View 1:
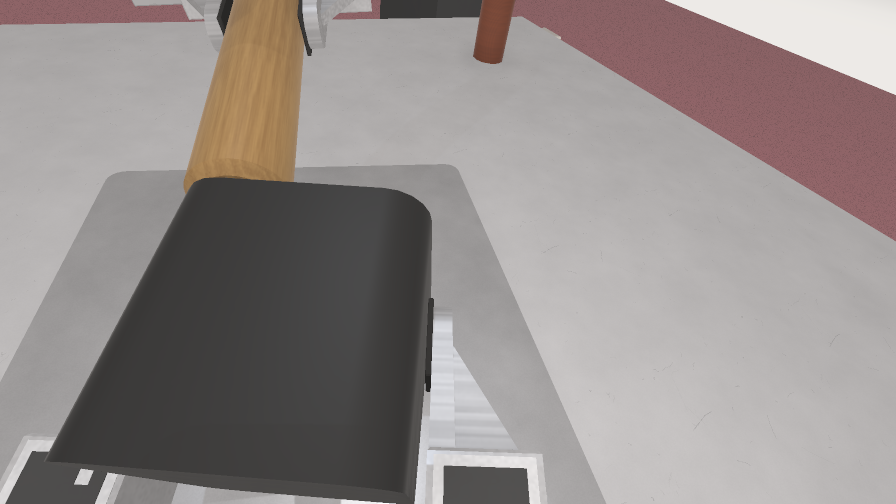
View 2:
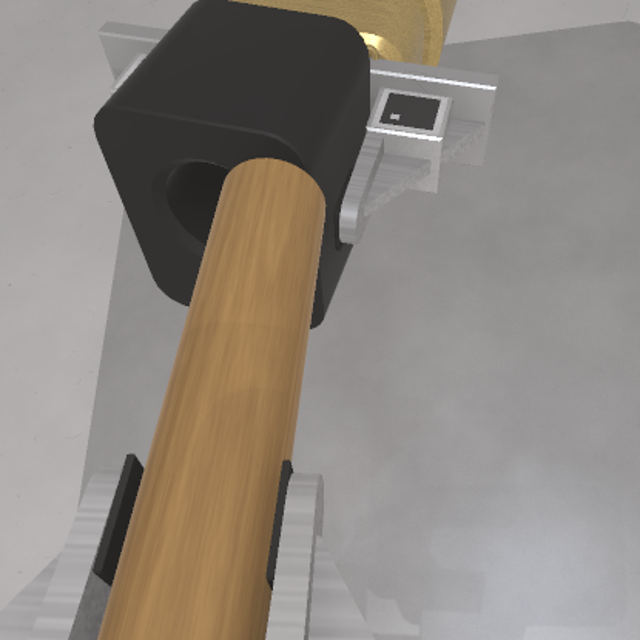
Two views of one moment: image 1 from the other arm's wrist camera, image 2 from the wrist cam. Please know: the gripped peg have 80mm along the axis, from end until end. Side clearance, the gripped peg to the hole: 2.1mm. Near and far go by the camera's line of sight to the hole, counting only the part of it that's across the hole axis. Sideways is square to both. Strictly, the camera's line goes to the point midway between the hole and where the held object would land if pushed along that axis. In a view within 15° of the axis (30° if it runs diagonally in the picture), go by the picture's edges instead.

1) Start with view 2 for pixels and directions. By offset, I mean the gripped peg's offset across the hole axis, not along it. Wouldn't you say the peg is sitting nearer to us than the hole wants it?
Yes

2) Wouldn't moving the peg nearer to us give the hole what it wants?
No

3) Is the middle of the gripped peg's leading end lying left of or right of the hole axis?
Right

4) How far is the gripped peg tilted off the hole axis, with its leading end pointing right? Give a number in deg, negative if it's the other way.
-10

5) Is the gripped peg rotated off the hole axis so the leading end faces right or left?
Left
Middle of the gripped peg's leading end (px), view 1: (239, 203)
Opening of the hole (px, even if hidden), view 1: (328, 254)
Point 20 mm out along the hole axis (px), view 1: (347, 179)
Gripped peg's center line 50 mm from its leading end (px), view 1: (265, 49)
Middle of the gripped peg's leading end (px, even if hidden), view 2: (276, 195)
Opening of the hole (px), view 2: (216, 218)
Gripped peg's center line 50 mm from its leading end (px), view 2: (224, 446)
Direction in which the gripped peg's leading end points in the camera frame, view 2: [0.03, -0.84, 0.54]
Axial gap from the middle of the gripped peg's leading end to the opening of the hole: 2.7 mm
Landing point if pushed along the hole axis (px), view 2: (281, 185)
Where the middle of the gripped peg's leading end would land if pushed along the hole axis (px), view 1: (233, 215)

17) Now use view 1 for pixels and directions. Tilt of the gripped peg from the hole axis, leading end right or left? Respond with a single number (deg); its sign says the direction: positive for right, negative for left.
10

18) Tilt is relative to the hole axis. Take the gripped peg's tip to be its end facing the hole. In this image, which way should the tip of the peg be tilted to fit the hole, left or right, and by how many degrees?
Left, 10 degrees
